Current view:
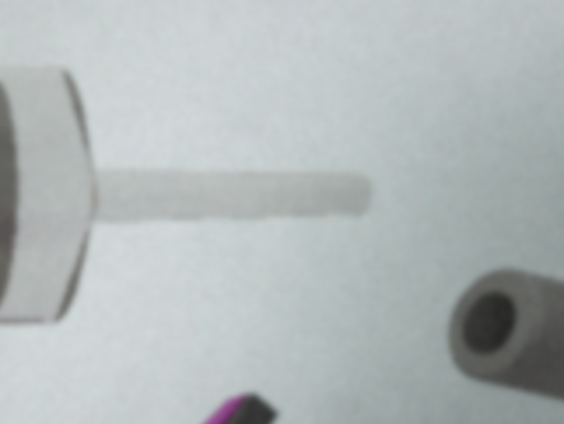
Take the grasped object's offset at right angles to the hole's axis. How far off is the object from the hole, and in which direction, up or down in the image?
7.1 mm up
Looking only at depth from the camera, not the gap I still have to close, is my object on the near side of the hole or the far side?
It's on the far side.
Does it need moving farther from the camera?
No.
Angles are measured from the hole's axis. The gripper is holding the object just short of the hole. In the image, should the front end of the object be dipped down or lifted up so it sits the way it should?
down
